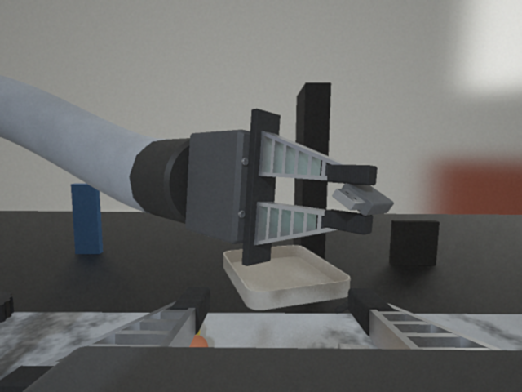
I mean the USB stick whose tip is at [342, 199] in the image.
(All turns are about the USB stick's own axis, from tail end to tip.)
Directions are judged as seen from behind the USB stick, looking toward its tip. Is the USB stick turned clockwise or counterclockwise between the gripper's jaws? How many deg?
Counterclockwise, 30 degrees
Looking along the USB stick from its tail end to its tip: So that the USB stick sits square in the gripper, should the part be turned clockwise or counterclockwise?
Clockwise
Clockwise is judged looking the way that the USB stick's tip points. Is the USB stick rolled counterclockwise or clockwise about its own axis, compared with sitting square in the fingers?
Counterclockwise
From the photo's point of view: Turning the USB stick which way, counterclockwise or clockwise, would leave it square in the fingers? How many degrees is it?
Counterclockwise, 30 degrees
